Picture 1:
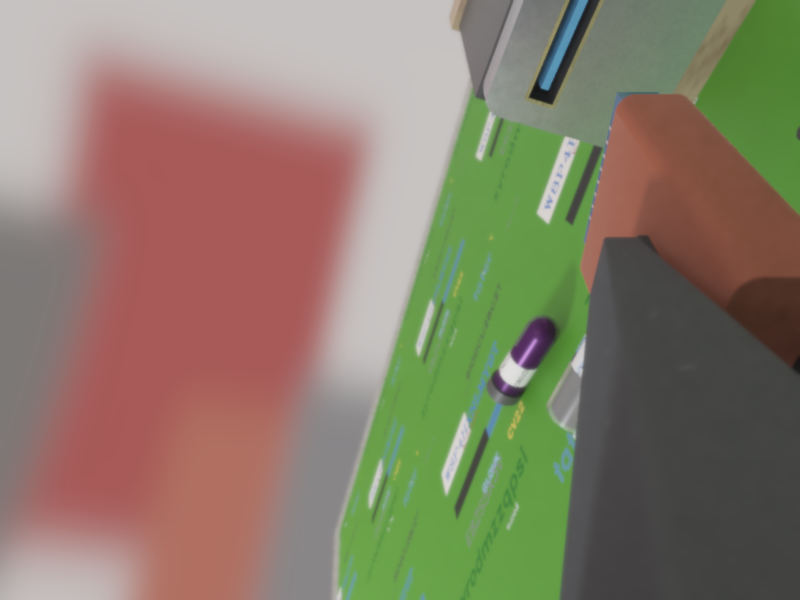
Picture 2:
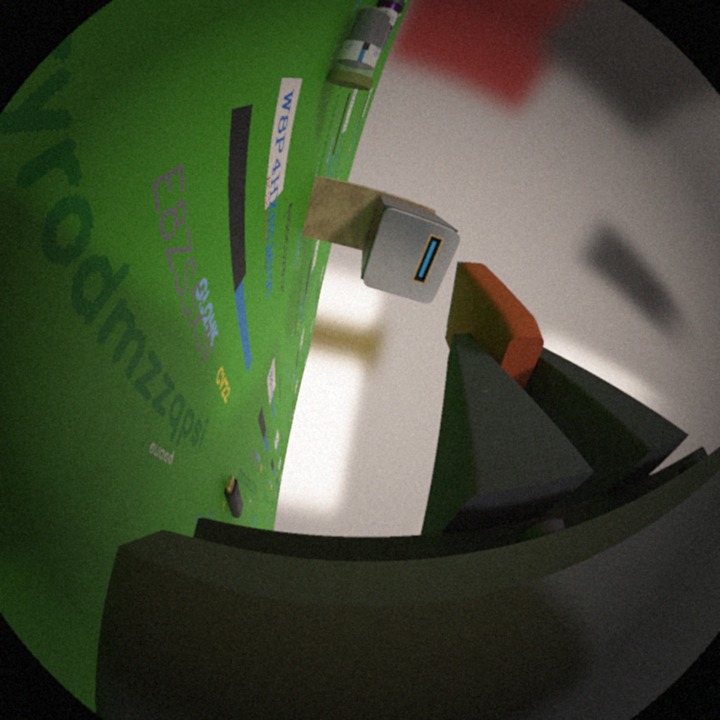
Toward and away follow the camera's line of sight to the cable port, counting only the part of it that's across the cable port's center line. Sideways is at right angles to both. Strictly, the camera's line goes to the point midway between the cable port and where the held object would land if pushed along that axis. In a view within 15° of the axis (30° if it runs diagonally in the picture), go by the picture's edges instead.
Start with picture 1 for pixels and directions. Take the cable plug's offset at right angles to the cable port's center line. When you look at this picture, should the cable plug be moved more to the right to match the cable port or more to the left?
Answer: right

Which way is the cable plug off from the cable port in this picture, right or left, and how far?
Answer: Left, 3.7 mm

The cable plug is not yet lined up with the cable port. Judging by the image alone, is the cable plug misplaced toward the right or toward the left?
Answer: Toward the left

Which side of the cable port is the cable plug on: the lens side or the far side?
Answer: the far side

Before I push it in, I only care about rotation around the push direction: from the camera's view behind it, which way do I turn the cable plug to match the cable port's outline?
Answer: Clockwise
